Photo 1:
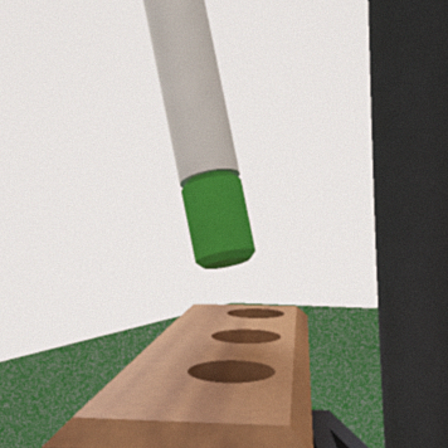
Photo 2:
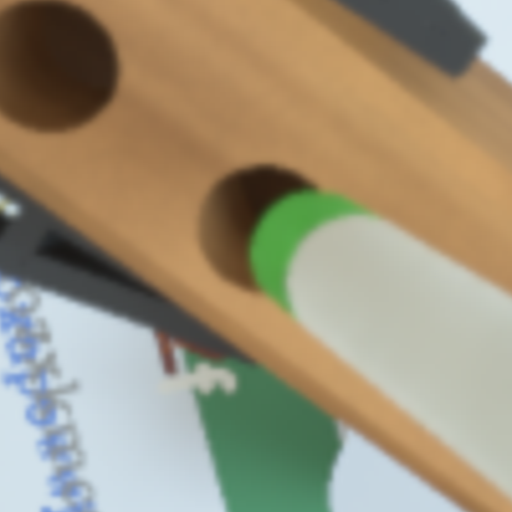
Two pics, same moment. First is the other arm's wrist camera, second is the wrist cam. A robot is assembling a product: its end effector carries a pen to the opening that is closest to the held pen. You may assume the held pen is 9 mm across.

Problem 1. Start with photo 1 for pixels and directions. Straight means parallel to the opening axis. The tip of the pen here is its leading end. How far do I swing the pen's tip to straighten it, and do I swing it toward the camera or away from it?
15.0°, away from the camera
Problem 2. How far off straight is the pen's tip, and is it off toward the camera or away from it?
15.0°, toward the camera
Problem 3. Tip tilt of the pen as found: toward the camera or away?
As found, the tip is tilted 15.0° toward the camera.
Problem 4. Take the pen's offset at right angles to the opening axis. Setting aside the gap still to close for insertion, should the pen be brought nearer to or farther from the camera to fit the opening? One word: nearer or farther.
nearer
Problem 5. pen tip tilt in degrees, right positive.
11.8
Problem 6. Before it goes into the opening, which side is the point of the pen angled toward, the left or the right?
It's angled toward the right.
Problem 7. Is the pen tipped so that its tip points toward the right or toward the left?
Its tip points toward the right.
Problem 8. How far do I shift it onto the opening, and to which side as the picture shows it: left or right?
3 mm to the right
